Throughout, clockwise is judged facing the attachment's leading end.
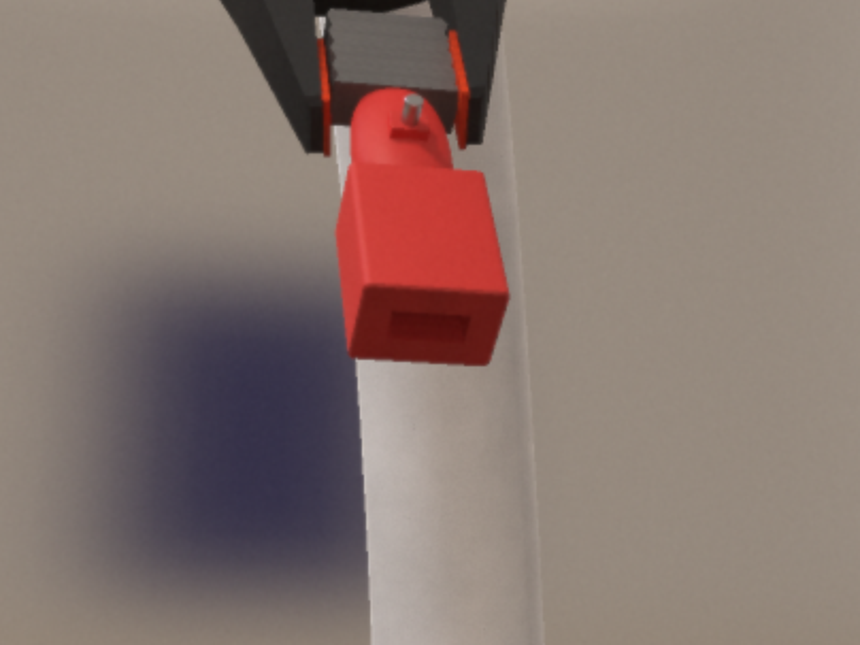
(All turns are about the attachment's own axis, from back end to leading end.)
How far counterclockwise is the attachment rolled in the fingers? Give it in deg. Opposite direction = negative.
-9.3

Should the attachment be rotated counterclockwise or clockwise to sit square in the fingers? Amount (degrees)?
Counterclockwise, 9.3°
